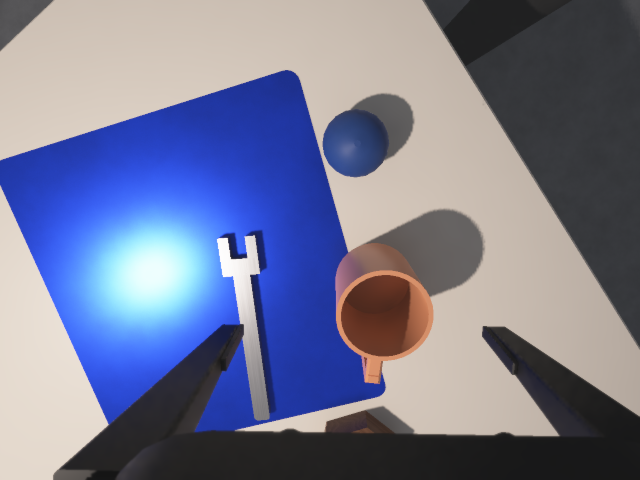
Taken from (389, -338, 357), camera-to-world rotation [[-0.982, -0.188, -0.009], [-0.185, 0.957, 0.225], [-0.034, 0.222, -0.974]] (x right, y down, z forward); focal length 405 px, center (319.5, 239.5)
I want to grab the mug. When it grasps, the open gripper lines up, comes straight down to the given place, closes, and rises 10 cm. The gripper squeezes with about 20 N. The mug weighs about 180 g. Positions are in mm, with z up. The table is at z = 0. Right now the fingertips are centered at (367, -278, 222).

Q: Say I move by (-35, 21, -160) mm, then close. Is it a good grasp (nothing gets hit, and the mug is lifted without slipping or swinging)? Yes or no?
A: No

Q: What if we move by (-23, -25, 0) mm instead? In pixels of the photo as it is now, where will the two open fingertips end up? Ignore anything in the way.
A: (318, 276) and (567, 277)

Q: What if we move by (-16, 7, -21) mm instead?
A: (289, 329) and (496, 331)

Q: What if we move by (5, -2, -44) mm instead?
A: (255, 280) and (438, 281)

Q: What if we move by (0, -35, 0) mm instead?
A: (258, 235) and (510, 236)

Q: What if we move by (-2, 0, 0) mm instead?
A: (248, 329) and (486, 331)
